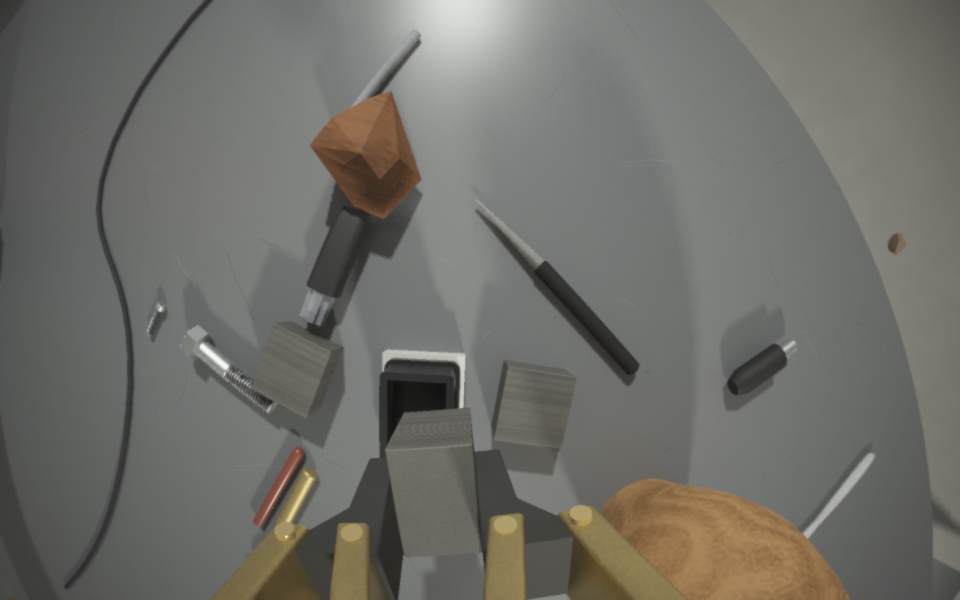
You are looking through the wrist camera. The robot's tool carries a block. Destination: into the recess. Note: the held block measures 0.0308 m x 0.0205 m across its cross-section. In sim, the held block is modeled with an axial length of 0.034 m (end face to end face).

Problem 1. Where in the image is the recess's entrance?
(415, 423)
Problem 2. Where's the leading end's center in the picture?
(442, 455)
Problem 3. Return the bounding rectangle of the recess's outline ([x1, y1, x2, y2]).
[387, 380, 446, 463]
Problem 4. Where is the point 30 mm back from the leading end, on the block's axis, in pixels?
(436, 498)
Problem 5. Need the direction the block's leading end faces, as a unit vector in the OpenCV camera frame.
[-0.04, 0.00, 1.00]
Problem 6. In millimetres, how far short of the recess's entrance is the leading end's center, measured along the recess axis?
33 mm
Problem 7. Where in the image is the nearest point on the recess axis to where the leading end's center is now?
(404, 452)
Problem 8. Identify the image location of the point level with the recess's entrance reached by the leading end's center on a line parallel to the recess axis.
(446, 425)
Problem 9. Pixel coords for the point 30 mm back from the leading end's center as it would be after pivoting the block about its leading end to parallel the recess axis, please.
(436, 498)
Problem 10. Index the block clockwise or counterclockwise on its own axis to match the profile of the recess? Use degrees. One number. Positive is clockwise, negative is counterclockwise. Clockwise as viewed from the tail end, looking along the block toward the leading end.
8
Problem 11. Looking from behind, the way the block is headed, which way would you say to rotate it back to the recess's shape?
Clockwise.
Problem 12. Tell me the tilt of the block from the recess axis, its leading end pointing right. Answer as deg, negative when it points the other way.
0
